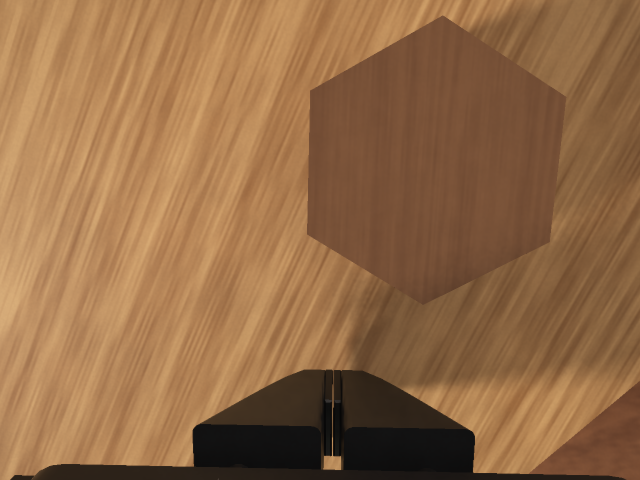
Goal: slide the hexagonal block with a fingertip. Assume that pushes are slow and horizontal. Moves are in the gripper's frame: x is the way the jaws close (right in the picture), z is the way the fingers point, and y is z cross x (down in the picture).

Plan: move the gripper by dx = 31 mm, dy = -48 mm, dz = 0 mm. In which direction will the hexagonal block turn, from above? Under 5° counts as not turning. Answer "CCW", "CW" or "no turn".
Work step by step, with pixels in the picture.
The push goes from (333, 394) to (452, 228).
In the picture, it goes mostly up.
The center of mass is at (416, 163). Projected to the push's height, it's at (410, 161).
The push's line passes right of the center of mass.
Pushing up, right of the center of mass, turns it counterclockwise.
Answer: CCW

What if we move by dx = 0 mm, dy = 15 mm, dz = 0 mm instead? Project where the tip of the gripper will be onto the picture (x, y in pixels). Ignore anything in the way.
(332, 443)

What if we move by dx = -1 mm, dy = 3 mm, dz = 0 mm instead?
(328, 401)

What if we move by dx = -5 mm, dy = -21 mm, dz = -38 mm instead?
(310, 388)
